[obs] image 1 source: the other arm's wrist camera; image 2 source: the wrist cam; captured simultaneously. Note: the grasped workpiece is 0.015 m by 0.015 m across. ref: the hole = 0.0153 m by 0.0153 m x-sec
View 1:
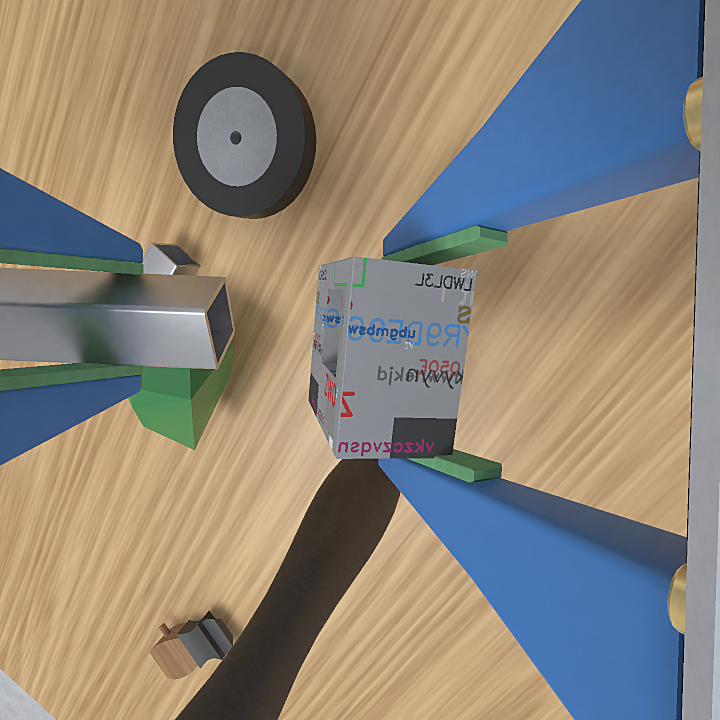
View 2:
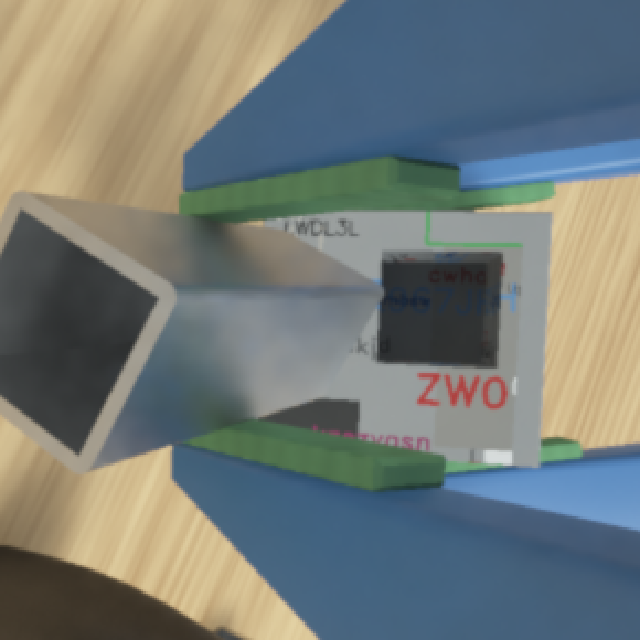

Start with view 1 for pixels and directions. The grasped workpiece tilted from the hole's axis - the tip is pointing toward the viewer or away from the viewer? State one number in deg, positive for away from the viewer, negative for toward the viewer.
-15
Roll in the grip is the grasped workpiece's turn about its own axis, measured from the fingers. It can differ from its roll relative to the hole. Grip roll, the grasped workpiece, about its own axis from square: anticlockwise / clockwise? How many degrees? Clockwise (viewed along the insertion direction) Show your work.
Across its tip, its midline runs from (215, 291) to (226, 350)
Square in the fingers, that would run from (220, 287) to (221, 356)
So it's rolled about 28° clockwise
=> 28° clockwise
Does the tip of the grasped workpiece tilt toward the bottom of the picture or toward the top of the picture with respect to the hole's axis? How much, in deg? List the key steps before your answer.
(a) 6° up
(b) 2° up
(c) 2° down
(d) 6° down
Tip at (221, 322)
30 mm back along its center line: (82, 316)
If it were straight, that would be at (62, 311)
The difference has a component of 4.4 px toward the bottom of the picture
At about 4.85 px/mm, that's 4.4 / 4.85 = 0.9 mm
Its rear end leans asin(0.9 / 30) = 2° that way, so its tip points toward the top of the picture
=> b
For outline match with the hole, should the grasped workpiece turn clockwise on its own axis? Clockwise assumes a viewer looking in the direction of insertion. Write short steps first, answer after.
Across its tip, its midline runs from (215, 291) to (226, 350)
Matched to the hole, that would run from (220, 287) to (221, 356)
So it's rolled about 28° clockwise
=> No
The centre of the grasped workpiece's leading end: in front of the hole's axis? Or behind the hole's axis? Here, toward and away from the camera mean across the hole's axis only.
Behind
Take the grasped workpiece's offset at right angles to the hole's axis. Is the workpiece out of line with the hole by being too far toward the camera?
No
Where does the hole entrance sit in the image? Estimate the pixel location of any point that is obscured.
(331, 330)
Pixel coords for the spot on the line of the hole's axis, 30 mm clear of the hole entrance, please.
(160, 317)
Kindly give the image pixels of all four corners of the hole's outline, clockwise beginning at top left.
(328, 288), (343, 290), (335, 378), (322, 362)
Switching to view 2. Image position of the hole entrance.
(438, 308)
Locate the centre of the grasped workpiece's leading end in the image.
(298, 313)
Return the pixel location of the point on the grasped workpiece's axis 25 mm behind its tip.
(209, 319)
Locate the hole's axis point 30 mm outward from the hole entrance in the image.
(456, 301)
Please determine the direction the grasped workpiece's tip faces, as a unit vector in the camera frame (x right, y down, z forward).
[0.51, -0.06, 0.86]
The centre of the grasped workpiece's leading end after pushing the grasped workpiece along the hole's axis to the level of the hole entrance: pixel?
(310, 316)
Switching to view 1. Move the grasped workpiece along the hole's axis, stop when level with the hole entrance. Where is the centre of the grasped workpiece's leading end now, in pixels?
(318, 329)
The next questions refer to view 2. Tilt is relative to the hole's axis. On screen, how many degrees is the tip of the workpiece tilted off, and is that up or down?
2°, up
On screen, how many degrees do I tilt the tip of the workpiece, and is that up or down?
2°, down
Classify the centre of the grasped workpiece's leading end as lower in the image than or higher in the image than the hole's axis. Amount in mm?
0.9 mm lower
